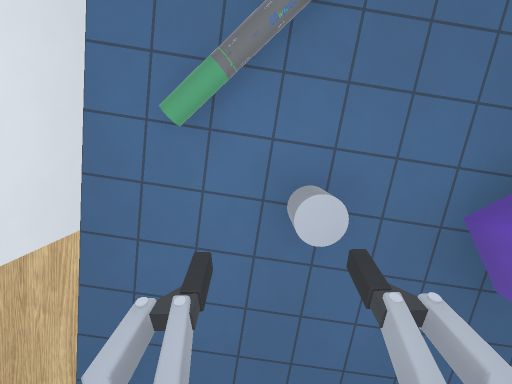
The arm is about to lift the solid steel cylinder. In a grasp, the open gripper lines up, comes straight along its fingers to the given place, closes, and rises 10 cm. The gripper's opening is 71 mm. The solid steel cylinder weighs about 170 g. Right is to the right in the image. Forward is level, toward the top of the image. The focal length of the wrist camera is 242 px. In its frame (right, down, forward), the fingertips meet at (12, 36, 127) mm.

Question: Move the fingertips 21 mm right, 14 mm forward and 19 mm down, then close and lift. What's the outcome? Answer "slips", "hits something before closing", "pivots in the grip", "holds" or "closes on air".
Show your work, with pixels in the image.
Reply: Open fingertips: (253, 225) and (373, 223)
Their height above the table: 19 mm
Way in: clear.
The fingers overlap it by 14 mm from their tips.
Width at the pads: 28 mm
Once gripped, the pads press on it about 5° from head-on.
Weight: about 170 g
Center of mass: (314, 213)
The pads can hold that.
Answer: holds
